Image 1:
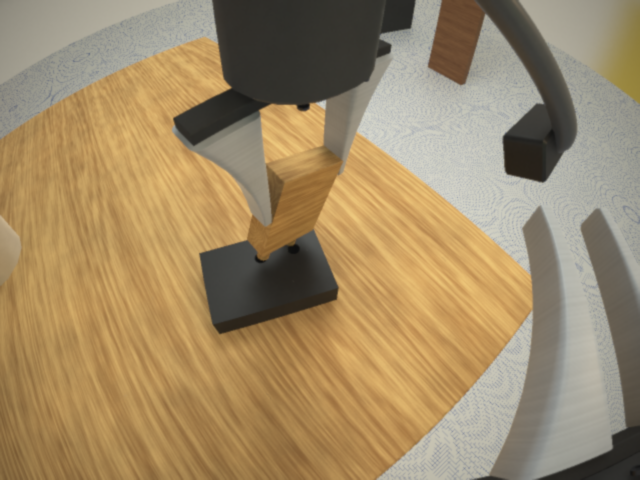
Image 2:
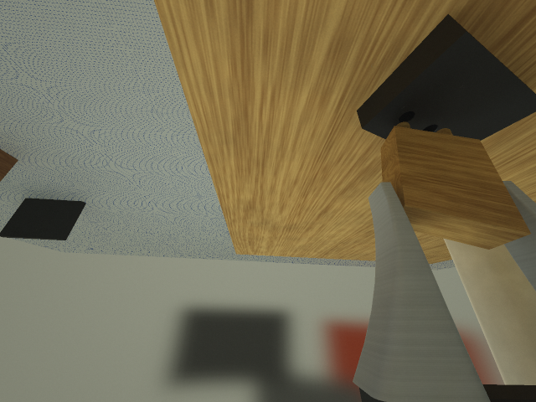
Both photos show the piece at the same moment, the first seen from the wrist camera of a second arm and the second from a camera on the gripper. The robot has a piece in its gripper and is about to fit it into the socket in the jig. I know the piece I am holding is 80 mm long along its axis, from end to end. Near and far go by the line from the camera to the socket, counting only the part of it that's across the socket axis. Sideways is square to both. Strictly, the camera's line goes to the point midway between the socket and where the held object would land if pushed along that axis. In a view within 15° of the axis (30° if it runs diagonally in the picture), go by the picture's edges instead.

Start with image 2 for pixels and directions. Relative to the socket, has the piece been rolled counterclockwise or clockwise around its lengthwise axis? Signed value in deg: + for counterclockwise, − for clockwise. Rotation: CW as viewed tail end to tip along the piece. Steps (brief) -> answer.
Across its tip, its midline runs from (395, 126) to (448, 134)
Matched to the socket, that would run from (403, 117) to (438, 142)
So it's rolled about 24° counterclockwise
Answer: 24

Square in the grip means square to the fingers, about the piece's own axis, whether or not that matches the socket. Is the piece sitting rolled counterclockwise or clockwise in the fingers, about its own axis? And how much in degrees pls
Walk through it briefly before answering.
Across its tip, its midline runs from (395, 126) to (448, 134)
Square in the fingers, that would run from (395, 126) to (449, 134)
So it's rolled about 1° clockwise
Answer: clockwise, 1 deg

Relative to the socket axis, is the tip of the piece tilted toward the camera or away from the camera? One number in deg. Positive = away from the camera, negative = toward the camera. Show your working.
If it were straight, the piece would be seen about 52° from end-on
It's seen about 35° from end-on
Its tail end leans 52 - 35 = 17° toward the camera, so its tip points away from the camera
Answer: 17

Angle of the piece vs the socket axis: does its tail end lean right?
no
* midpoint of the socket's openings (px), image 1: (277, 253)
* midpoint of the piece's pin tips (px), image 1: (276, 248)
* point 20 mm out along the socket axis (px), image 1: (274, 237)
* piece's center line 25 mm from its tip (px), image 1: (283, 226)
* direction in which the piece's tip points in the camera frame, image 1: [-0.30, 0.62, 0.72]
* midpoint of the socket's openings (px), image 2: (418, 124)
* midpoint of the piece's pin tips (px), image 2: (421, 130)
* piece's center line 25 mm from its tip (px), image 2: (427, 152)
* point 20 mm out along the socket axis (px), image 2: (429, 144)
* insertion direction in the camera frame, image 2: [0.03, -0.89, 0.46]
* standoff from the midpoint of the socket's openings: 6.2 mm
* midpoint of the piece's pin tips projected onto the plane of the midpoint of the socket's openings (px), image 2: (418, 124)
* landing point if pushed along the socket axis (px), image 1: (277, 253)

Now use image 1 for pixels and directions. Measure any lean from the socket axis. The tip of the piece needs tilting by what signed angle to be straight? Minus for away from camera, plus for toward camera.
-2°

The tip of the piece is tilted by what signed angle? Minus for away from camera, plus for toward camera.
+2°

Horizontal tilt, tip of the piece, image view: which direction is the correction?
Right
